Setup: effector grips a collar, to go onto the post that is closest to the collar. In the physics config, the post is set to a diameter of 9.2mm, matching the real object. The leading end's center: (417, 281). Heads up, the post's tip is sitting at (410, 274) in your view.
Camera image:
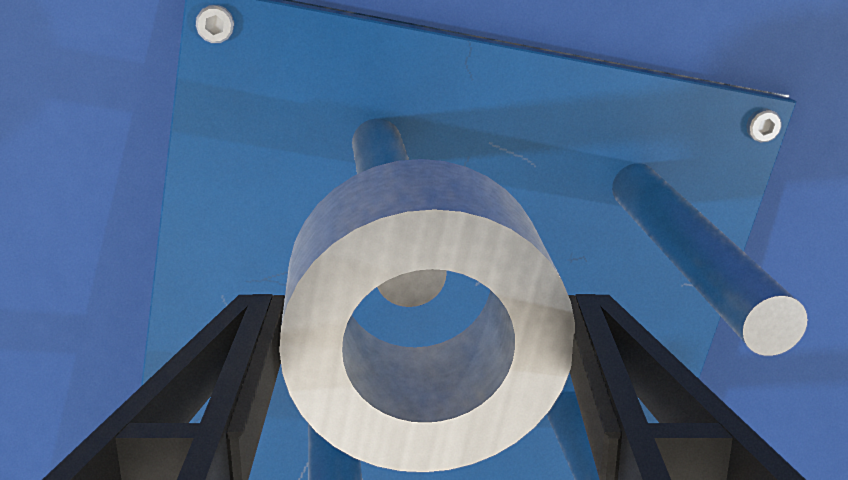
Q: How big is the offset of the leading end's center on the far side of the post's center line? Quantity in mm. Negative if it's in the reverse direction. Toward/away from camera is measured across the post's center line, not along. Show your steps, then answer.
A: Leading end at (417, 281), post at (410, 274)
Gap along the axis ≈ 0.7 mm
Pushed straight on, it lands at (416, 278)
Its miss has a component of 5.4 px away from the camera
Scale that way ≈ 7.11 px/mm
Offset = 5.4 / 7.11 = 0.8 mm
So: 0.8
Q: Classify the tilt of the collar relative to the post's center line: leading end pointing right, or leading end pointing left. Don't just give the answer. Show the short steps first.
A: Leading end at (417, 281)
10 mm back along its center line: (423, 316)
If it were straight, that would be at (426, 316)
The difference has a component of 3.1 px left
At about 8.54 px/mm, that's 3.1 / 8.54 = 0.4 mm
Its rear end leans asin(0.4 / 10) = 2° that way, so its leading end points right
So: right
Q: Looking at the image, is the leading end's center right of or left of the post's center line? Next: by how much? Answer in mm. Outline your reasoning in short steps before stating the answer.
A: Leading end at (417, 281), post at (410, 274)
Gap along the axis ≈ 0.7 mm
Pushed straight on, it lands at (416, 278)
Its miss has a component of 4.6 px right
Scale that way ≈ 7.85 px/mm
Offset = 4.6 / 7.85 = 0.6 mm
So: right, 0.6 mm
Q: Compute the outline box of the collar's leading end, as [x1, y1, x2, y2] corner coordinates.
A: [288, 158, 542, 391]
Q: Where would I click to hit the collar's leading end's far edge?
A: (445, 387)
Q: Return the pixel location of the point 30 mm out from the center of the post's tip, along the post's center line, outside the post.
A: (443, 400)
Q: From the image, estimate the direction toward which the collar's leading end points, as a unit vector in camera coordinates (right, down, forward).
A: [-0.08, -0.38, 0.92]
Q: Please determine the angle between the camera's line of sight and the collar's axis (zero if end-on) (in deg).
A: 25 deg
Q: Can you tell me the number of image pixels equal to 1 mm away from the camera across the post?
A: 7.1
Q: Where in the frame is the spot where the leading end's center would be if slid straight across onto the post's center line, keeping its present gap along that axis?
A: (411, 276)
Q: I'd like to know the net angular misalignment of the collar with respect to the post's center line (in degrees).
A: 2 deg
